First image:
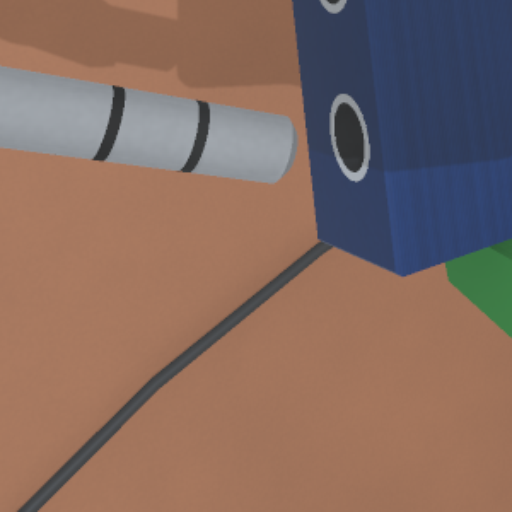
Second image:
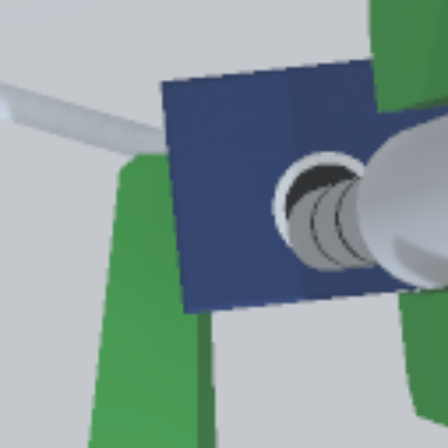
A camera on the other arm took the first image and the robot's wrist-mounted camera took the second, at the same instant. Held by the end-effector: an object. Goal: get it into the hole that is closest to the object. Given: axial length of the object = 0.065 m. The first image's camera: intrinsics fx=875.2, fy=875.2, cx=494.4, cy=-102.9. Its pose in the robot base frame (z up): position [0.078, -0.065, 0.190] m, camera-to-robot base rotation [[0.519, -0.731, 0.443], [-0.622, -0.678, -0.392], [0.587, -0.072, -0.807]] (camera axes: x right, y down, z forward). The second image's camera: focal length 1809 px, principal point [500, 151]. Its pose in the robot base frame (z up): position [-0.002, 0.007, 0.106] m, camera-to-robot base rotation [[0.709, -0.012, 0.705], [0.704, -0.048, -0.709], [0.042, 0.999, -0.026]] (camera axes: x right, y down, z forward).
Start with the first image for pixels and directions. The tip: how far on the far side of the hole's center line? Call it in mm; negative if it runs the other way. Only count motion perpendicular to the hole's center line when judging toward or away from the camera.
-1.9

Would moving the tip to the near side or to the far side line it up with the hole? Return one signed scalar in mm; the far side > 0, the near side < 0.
1.9

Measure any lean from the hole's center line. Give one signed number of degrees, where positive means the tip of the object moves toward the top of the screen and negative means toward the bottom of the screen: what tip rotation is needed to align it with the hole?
20

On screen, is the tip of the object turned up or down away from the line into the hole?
down

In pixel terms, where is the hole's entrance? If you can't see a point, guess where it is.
[349, 137]

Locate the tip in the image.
[287, 150]

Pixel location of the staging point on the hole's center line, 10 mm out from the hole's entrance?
[255, 159]

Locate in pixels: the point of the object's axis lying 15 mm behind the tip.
[129, 126]

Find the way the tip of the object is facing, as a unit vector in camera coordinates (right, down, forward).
[0.81, 0.29, 0.50]

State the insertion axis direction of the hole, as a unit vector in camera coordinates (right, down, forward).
[0.81, -0.06, 0.58]

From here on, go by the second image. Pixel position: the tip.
[325, 229]

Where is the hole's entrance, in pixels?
[328, 206]

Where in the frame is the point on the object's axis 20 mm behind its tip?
[393, 215]

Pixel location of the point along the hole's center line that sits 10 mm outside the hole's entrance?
[312, 206]

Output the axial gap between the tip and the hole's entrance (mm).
7.4

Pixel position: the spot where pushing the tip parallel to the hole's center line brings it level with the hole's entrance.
[335, 229]

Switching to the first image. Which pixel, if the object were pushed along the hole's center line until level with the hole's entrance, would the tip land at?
[356, 134]

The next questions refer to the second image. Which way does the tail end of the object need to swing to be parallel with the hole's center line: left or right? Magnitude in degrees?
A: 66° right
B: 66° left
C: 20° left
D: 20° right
C

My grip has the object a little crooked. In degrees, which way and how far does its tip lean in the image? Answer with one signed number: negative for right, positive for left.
20°

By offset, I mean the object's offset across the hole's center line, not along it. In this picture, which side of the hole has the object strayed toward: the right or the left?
It has strayed toward the right.

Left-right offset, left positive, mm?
-0.6 mm
